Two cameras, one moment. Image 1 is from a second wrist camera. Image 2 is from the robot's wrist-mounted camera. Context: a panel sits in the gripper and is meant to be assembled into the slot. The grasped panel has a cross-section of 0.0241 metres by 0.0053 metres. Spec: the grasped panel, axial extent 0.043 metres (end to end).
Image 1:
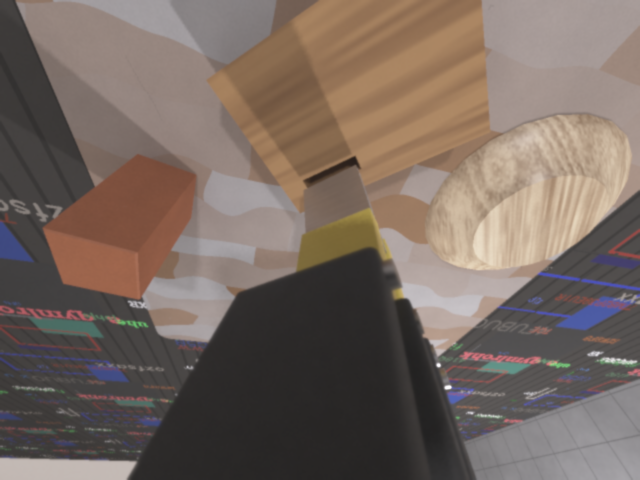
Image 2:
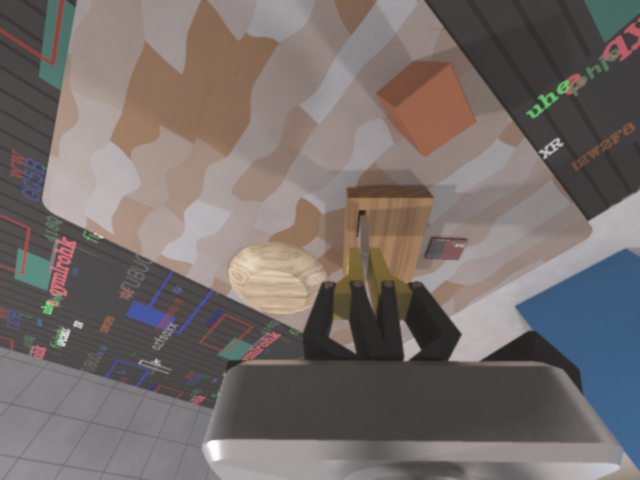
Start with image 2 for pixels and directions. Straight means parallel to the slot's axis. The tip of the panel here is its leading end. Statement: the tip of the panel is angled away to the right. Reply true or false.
true
